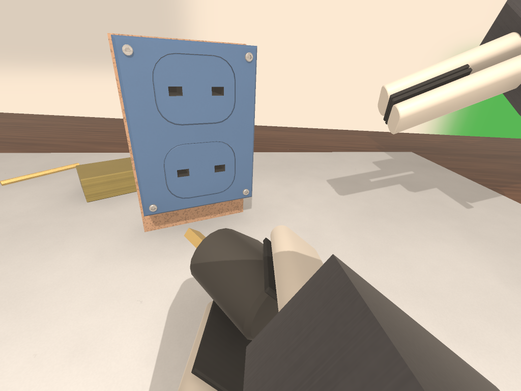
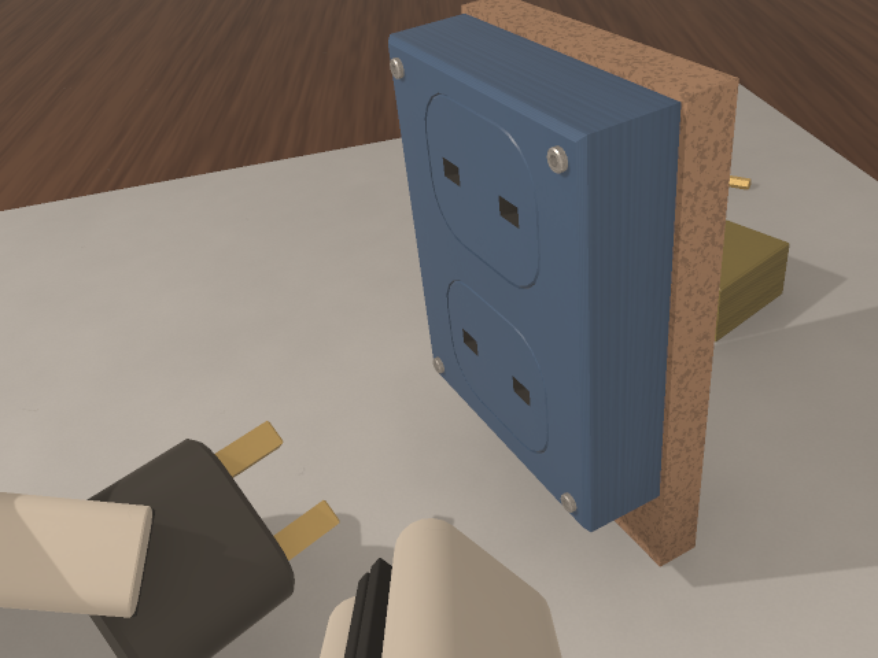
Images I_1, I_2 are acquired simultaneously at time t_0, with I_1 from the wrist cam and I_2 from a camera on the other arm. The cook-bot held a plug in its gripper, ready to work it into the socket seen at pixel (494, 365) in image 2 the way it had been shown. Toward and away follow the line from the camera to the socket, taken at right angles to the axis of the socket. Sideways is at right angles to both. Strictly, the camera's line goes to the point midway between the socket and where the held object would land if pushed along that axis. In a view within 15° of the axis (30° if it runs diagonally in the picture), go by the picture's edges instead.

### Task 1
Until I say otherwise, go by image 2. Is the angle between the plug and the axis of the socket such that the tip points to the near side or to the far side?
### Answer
far side
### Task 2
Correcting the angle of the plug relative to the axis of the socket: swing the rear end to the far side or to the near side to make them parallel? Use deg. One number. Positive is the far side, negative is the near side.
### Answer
11
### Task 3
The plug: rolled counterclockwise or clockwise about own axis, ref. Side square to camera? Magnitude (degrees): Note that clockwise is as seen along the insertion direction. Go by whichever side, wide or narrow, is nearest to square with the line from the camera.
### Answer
4° counterclockwise
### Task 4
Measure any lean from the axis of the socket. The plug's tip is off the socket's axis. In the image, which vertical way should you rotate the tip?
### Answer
Down
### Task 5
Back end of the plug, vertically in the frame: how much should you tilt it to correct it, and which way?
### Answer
10°, up
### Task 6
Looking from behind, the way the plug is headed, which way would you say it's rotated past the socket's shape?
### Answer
Clockwise.
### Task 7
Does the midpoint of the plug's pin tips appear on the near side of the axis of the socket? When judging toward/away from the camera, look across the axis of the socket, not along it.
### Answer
no
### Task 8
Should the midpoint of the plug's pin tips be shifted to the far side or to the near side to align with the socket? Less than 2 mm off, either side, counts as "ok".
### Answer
near side
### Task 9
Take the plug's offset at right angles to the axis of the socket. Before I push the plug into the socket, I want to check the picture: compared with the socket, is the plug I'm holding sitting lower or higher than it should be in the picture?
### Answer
lower
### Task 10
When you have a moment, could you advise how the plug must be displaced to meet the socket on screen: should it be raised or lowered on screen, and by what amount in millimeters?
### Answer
Raised, 4.5 mm
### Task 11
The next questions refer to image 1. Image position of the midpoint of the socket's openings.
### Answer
(202, 170)
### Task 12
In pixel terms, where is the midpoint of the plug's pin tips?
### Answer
(208, 239)
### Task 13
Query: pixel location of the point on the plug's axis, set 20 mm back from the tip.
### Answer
(234, 261)
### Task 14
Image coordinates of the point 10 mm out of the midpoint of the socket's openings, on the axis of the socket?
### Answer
(206, 176)
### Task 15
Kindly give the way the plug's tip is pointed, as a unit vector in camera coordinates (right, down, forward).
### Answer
[-0.66, -0.36, 0.66]
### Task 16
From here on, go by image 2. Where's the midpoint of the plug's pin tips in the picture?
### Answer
(302, 472)
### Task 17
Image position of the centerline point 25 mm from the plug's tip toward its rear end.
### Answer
(208, 537)
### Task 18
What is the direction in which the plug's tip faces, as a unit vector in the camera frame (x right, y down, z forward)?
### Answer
[0.72, -0.47, 0.52]
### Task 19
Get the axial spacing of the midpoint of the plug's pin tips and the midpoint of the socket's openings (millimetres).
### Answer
46.3
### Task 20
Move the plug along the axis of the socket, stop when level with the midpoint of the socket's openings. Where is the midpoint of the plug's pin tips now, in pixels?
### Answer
(477, 394)
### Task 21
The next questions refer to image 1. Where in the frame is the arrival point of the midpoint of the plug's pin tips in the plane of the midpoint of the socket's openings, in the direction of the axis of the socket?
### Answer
(187, 196)
